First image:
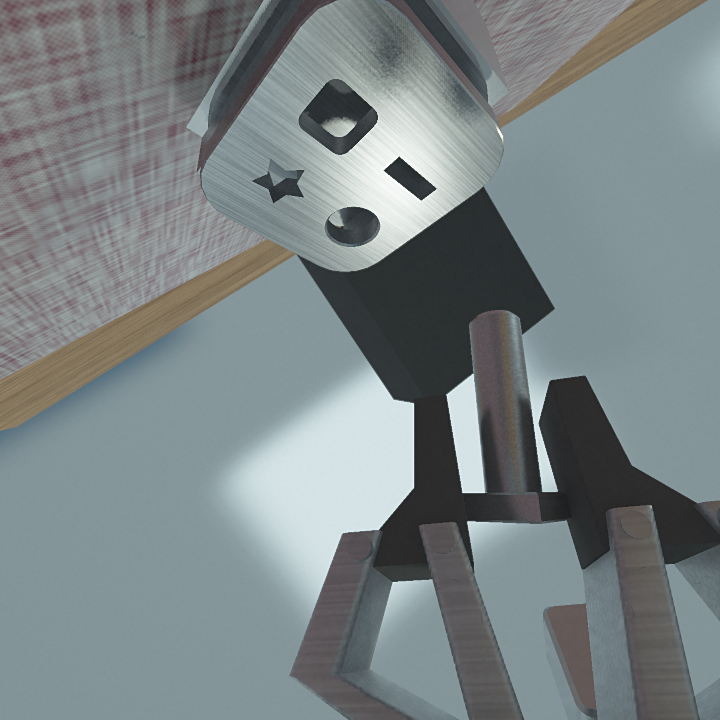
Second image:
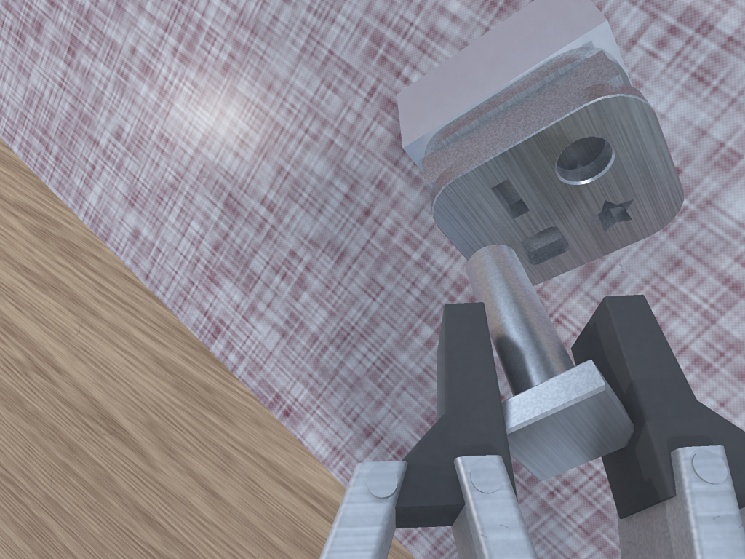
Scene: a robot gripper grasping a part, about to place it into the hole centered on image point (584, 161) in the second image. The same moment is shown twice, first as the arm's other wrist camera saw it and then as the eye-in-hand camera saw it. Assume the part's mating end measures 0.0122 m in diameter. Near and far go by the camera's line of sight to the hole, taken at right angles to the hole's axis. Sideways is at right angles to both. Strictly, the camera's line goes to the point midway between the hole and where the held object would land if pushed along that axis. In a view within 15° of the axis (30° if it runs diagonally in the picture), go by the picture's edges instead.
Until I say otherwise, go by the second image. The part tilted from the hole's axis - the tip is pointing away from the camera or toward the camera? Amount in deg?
5° away

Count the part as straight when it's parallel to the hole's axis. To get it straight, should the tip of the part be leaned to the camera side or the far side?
Lean it 5° to the camera side.

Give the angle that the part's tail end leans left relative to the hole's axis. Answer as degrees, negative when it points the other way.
-8

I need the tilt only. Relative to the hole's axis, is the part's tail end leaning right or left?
right
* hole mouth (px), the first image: (352, 227)
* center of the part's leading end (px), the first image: (493, 317)
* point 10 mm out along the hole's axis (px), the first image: (354, 253)
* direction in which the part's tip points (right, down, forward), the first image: [-0.01, -0.96, 0.29]
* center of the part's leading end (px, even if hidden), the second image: (489, 261)
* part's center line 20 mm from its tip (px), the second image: (516, 320)
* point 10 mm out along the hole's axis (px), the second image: (595, 183)
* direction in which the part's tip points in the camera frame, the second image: [-0.10, -0.63, 0.77]
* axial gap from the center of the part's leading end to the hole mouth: 38 mm
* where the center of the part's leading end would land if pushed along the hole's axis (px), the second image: (466, 165)
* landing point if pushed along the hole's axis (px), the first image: (467, 206)
